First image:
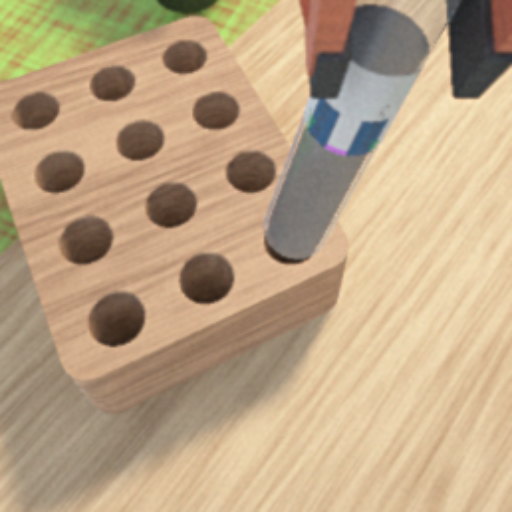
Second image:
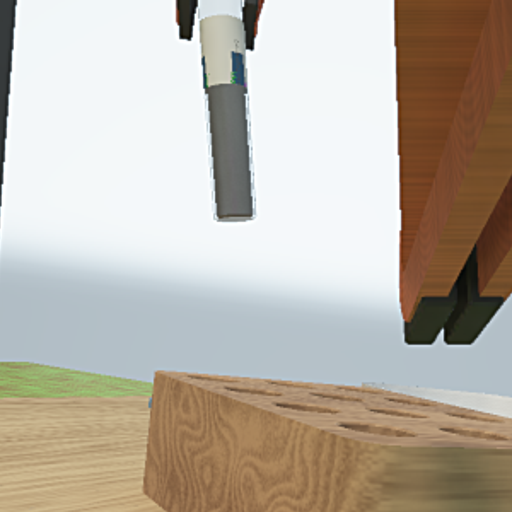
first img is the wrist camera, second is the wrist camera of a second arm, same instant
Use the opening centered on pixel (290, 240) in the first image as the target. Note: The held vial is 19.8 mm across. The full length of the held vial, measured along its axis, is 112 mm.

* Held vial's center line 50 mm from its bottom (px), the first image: [338, 135]
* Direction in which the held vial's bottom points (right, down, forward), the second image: [0.06, 0.99, 0.13]
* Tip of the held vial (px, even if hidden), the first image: [294, 230]
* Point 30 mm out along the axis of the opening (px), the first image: [292, 203]
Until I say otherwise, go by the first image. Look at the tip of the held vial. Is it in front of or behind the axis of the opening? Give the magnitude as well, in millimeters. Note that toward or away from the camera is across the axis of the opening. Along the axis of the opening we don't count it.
In front, 33.0 mm
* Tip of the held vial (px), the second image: [235, 219]
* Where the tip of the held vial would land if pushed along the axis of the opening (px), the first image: [289, 315]
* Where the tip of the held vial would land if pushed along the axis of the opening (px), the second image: [217, 373]
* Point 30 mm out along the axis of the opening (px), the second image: [220, 306]
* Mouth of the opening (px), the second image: [212, 378]
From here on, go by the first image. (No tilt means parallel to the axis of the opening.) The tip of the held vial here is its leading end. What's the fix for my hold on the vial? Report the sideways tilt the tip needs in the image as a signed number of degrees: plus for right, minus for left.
11°
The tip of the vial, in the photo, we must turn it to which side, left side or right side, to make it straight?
right
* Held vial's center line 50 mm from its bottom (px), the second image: [227, 105]
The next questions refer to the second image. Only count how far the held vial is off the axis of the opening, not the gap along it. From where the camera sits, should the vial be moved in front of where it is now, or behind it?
in front
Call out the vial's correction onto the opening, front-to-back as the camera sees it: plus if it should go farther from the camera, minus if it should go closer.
-33.0 mm
